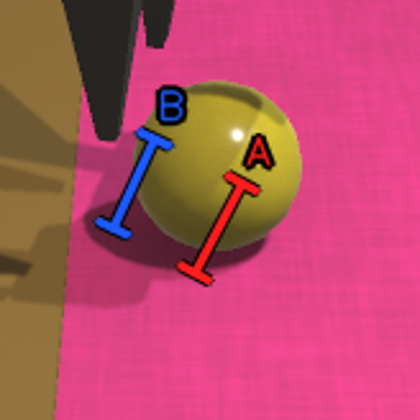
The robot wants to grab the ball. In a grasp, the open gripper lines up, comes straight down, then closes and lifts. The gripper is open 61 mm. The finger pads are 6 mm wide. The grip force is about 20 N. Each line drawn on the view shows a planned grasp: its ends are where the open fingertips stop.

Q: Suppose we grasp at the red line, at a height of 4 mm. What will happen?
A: It's held firmly, and lifts cleanly.
